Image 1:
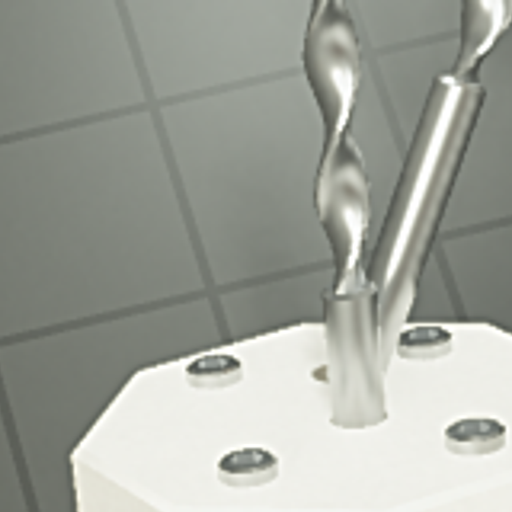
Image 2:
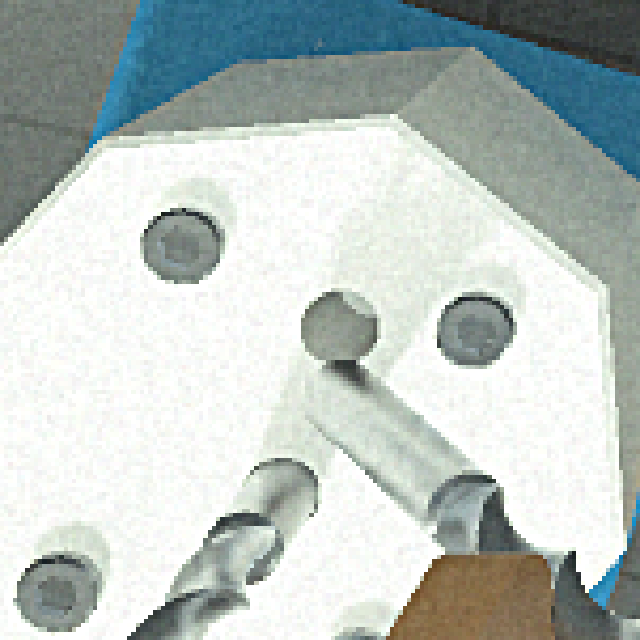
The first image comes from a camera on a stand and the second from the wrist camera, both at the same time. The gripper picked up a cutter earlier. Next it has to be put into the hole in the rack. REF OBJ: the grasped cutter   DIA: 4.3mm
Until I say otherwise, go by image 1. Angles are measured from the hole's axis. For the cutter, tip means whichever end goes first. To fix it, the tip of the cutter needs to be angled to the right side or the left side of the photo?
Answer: It needs to be angled to the right side.
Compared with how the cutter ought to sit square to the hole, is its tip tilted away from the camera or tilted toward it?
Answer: Toward it
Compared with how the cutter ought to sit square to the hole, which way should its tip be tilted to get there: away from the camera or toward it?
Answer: Away from the camera
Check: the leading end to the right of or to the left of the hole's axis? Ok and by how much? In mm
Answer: Right, 1.6 mm
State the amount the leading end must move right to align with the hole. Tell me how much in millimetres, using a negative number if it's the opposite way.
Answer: -1.6
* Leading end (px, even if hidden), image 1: (358, 372)
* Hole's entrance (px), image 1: (338, 372)
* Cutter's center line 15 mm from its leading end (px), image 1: (421, 196)
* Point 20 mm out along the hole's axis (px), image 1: (319, 135)
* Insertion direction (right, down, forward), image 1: [0.11, 0.88, 0.46]
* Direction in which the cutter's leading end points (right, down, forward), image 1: [-0.30, 0.89, 0.33]
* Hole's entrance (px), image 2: (340, 327)
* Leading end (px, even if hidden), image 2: (337, 392)
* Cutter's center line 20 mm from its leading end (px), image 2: (441, 489)
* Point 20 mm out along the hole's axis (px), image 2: (272, 411)
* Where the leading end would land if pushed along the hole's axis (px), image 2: (340, 388)
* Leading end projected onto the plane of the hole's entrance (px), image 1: (359, 384)
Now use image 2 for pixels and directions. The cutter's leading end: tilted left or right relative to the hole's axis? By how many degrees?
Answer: Left, 25 degrees
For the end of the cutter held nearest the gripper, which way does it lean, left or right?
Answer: right
